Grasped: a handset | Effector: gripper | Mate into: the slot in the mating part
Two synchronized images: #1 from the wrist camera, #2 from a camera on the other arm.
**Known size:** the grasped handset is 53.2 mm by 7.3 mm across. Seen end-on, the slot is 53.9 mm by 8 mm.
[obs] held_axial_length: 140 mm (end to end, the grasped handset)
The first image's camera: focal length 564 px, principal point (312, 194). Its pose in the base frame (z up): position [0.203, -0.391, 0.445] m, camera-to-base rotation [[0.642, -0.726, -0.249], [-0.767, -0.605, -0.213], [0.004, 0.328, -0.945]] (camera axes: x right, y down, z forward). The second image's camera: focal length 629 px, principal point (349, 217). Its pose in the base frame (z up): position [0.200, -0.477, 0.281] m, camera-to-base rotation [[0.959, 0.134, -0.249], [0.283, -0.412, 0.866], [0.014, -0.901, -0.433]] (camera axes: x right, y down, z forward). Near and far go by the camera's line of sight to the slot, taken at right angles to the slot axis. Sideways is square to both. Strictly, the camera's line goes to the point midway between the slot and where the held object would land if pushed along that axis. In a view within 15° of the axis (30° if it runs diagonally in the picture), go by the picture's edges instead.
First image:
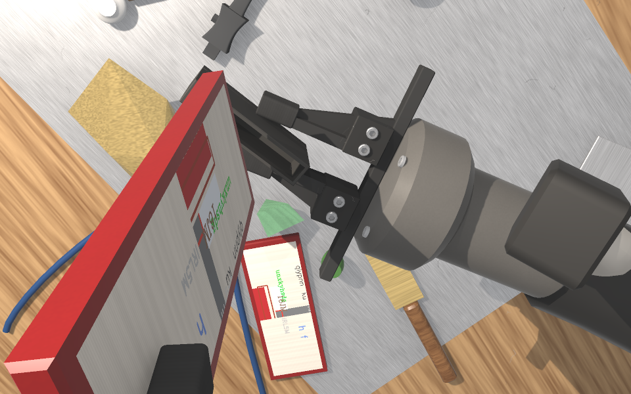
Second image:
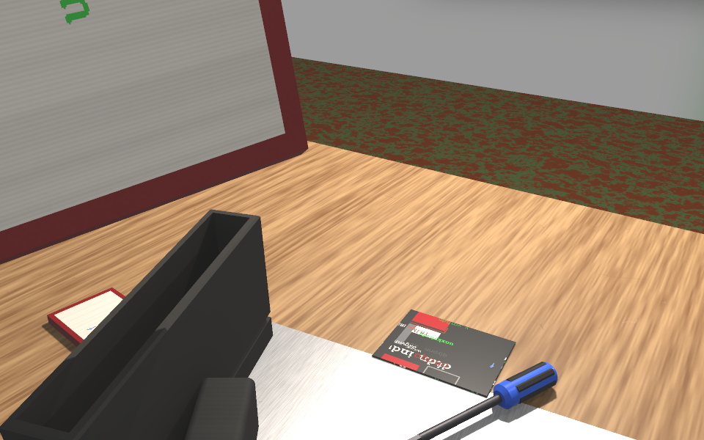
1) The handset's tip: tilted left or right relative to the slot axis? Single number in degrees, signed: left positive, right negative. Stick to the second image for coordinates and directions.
-6
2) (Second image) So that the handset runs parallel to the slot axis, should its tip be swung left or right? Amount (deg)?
left, 6°
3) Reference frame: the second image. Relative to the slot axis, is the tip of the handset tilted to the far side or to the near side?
near side
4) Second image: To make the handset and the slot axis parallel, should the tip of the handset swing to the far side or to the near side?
far side
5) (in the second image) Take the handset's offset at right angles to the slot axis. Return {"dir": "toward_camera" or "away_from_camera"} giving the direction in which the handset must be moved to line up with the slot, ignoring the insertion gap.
{"dir": "toward_camera"}
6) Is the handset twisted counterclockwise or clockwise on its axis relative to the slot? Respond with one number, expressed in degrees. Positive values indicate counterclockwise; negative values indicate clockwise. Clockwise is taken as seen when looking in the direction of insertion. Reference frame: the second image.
-41
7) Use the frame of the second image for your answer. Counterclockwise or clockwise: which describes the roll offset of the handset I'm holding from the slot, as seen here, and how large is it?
Clockwise, 41°.
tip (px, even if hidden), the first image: (230, 140)
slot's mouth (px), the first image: (246, 135)
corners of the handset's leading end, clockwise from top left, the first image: (207, 74), (221, 72), (251, 199), (239, 200)
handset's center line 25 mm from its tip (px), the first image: (219, 169)
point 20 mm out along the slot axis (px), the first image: (244, 151)
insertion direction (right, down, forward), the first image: [-0.07, -0.39, 0.92]
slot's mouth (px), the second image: (157, 297)
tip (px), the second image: (151, 202)
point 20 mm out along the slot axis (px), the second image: (133, 186)
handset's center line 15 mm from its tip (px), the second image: (122, 110)
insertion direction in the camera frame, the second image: [0.02, 0.86, 0.51]
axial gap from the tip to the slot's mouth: 14 mm
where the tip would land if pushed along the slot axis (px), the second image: (167, 276)
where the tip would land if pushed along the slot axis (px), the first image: (233, 129)
